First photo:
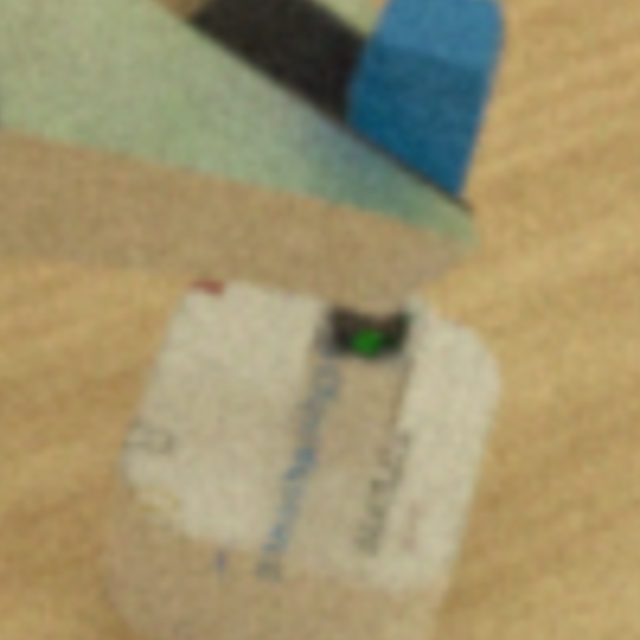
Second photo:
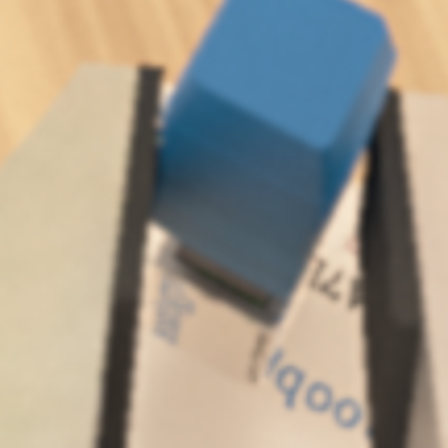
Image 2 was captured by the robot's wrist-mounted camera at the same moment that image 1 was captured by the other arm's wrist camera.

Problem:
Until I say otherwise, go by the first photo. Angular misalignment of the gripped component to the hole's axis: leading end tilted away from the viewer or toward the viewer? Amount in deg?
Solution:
0°

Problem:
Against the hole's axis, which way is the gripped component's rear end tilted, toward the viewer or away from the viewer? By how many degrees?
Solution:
0°
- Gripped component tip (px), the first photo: (368, 306)
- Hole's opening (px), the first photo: (371, 325)
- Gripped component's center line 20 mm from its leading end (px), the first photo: (402, 172)
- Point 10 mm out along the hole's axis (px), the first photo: (387, 261)
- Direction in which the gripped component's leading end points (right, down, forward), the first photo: [-0.07, 0.69, 0.72]
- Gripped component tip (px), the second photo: (240, 238)
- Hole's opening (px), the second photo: (241, 240)
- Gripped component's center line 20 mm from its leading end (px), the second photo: (263, 154)
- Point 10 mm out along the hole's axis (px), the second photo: (251, 200)
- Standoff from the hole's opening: 2.8 mm
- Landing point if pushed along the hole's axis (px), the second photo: (238, 248)
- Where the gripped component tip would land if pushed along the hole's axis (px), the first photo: (364, 323)

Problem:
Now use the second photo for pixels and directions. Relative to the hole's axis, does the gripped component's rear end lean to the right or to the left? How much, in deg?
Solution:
0°
